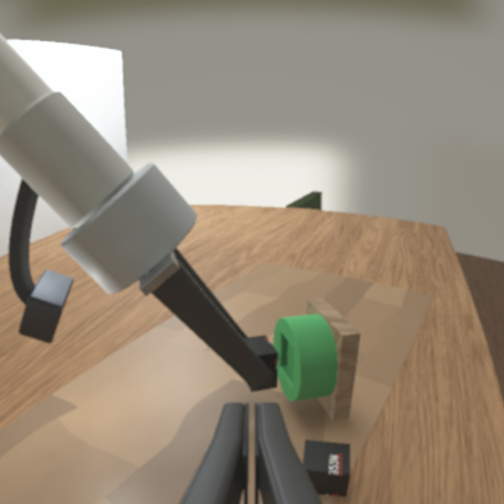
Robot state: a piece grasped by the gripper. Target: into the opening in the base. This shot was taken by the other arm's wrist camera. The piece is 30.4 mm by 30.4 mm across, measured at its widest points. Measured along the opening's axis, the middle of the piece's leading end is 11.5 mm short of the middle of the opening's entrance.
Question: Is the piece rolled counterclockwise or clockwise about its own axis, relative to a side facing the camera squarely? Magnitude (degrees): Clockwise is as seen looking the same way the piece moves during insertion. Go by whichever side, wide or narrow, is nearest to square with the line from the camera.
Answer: Clockwise, 31°

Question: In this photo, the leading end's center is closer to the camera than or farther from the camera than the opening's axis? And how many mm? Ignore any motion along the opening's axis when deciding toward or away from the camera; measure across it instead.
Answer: Can't tell exactly from this view: probably between 11 mm closer and 4 mm farther. A closer look or another angle would help.
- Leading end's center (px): (271, 360)
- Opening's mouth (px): (286, 358)
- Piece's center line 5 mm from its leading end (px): (265, 361)
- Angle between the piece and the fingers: 55°
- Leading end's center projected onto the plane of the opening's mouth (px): (286, 359)
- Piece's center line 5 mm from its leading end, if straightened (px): (265, 361)
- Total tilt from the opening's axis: 1°
